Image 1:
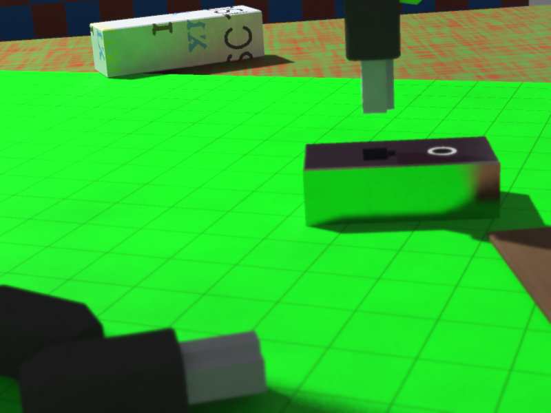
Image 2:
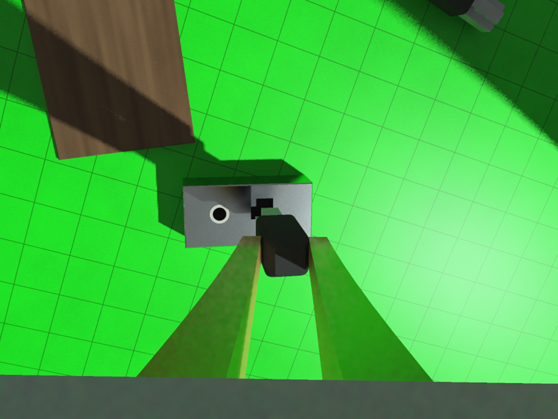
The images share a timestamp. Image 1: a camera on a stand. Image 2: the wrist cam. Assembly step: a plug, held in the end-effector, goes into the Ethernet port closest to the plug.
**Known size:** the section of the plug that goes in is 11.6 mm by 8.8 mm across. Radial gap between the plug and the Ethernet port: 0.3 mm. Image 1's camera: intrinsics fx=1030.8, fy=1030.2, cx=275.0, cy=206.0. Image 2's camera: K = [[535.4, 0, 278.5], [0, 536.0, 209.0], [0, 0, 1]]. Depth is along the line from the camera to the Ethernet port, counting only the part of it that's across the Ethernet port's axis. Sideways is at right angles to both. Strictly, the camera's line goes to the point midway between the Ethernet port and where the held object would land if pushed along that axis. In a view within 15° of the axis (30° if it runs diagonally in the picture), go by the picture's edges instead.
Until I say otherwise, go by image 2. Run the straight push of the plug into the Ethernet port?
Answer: Yes. It's lined up and straight, so guide it straight in.
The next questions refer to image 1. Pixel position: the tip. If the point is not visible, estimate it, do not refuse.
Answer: x=374, y=108
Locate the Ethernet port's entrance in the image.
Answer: x=375, y=154
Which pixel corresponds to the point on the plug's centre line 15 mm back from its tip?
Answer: x=372, y=55
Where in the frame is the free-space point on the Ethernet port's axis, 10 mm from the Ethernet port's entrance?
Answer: x=374, y=119
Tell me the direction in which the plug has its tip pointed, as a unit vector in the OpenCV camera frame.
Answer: [0.06, 0.94, 0.32]
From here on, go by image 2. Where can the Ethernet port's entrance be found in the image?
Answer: x=264, y=212
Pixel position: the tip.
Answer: x=269, y=221
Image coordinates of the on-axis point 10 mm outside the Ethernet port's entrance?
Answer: x=268, y=219
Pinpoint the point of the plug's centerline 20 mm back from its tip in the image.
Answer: x=277, y=237
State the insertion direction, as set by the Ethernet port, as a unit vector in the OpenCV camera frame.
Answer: [-0.17, -0.26, 0.95]
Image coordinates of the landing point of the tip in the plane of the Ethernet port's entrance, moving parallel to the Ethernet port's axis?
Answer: x=264, y=212
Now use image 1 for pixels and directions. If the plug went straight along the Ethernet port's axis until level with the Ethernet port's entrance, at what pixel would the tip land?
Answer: x=375, y=153
